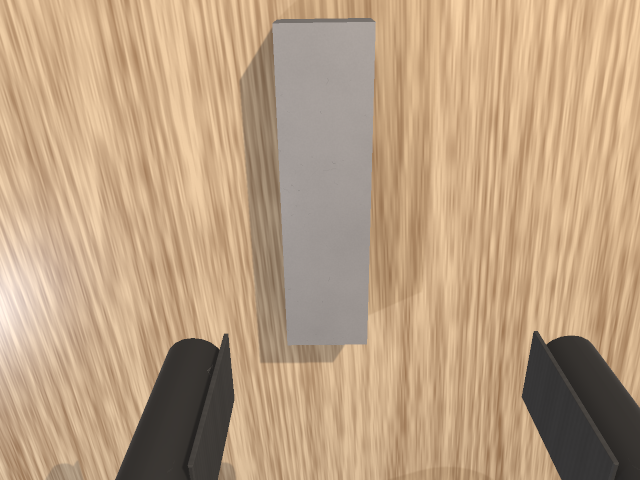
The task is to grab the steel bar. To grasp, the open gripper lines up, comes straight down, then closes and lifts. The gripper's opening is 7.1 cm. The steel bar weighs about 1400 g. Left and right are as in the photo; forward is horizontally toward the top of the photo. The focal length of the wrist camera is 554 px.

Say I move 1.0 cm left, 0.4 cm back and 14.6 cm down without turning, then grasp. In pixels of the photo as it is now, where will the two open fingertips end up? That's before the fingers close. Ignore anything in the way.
(256, 182) and (404, 181)

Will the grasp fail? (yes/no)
no
